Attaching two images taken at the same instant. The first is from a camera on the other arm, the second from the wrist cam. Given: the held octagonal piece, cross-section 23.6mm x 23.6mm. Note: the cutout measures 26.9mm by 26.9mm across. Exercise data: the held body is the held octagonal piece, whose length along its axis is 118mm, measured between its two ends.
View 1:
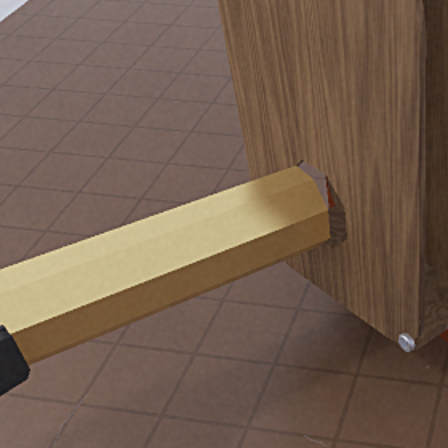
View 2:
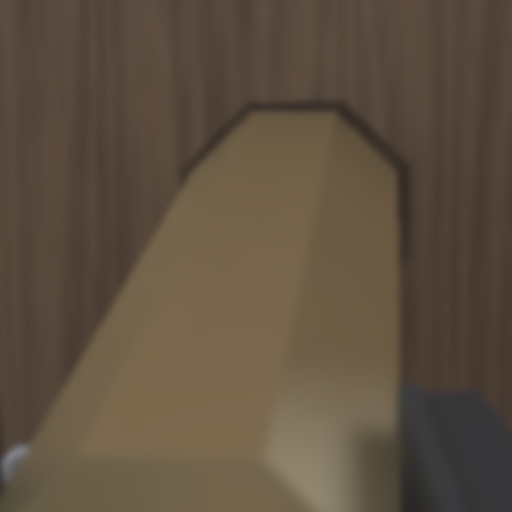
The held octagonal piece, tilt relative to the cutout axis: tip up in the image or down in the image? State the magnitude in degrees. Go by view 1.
down, 5 degrees
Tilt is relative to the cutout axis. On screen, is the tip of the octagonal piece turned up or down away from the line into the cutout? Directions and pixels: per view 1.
down
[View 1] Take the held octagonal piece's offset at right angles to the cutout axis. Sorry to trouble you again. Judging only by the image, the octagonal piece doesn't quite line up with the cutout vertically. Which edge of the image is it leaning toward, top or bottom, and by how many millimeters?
Top, 1.0 mm
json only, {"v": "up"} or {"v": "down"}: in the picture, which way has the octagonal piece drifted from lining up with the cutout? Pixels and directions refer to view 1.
{"v": "up"}
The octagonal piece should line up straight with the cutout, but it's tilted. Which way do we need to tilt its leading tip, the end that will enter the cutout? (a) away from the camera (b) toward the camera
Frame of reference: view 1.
a
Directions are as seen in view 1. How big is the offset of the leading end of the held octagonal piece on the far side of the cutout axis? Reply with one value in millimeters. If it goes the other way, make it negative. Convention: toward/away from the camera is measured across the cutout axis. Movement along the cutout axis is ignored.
-0.3
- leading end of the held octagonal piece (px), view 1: (308, 206)
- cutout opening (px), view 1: (318, 205)
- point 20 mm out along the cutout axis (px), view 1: (266, 232)
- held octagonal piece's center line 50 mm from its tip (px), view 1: (156, 264)
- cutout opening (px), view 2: (296, 214)
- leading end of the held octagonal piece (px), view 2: (294, 213)
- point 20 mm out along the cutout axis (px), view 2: (307, 258)
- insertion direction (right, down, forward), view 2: [0.01, -0.19, 0.98]
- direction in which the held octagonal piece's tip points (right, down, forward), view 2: [0.12, -0.16, 0.98]
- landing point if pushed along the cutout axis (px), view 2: (292, 206)
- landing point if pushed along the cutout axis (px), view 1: (316, 202)
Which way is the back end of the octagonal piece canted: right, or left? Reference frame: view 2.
It's canted left.
